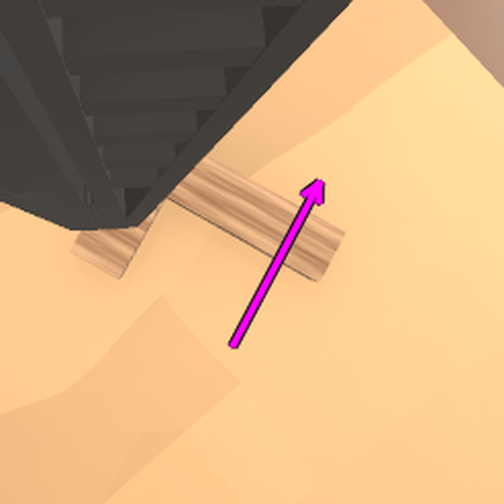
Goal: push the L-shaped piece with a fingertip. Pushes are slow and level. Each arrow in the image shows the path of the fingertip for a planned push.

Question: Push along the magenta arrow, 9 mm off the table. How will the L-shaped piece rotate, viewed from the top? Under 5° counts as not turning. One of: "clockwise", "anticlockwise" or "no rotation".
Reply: anticlockwise
